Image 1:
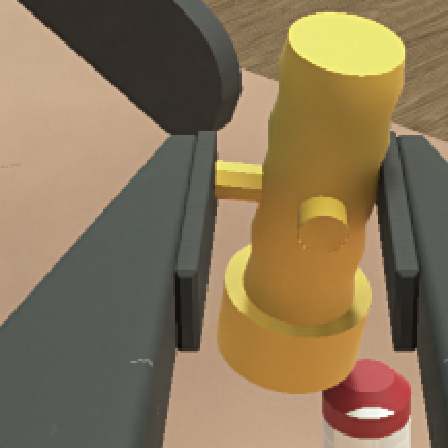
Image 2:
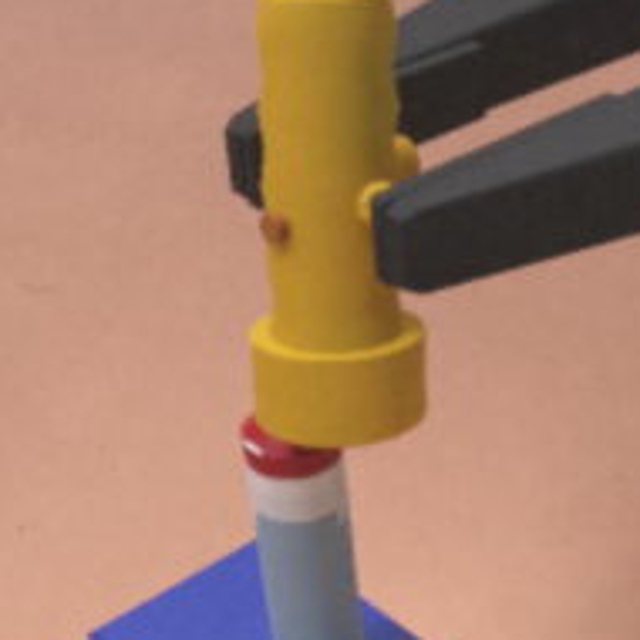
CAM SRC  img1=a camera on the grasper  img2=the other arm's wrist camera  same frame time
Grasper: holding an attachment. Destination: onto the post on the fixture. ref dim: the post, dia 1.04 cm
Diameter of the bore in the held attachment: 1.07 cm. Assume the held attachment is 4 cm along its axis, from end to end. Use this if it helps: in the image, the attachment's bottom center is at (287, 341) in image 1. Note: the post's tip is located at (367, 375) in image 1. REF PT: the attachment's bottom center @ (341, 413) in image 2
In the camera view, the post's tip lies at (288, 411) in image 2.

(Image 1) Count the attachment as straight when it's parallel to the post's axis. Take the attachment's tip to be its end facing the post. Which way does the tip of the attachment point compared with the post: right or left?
Left
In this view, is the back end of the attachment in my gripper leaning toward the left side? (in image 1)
No
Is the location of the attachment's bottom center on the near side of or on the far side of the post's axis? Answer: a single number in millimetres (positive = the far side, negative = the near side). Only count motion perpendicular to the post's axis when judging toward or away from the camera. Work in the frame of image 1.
-0.3
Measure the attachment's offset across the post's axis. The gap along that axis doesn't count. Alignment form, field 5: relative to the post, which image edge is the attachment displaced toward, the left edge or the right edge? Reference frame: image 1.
Left edge
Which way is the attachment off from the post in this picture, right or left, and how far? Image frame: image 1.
Left, 9.3 mm
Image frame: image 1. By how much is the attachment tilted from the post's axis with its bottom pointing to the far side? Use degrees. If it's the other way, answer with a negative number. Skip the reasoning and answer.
9
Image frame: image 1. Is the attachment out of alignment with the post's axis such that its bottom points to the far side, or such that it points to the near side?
Far side
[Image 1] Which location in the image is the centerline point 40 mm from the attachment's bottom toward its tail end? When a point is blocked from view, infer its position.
(346, 44)
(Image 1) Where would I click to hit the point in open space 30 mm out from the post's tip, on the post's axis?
(372, 141)
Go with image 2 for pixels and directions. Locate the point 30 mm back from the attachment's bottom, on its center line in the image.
(328, 103)
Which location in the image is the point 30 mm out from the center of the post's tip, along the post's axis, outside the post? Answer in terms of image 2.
(258, 144)
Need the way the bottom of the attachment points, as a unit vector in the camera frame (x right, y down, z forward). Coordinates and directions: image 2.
[0.01, 0.97, 0.22]
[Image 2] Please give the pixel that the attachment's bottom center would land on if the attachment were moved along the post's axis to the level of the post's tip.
(345, 451)
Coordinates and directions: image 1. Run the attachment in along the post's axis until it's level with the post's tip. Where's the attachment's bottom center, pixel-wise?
(287, 375)
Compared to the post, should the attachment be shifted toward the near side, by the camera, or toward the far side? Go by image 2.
Toward the far side, 7.7 mm.
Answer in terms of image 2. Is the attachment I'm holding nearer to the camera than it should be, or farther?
It's nearer than it should be.
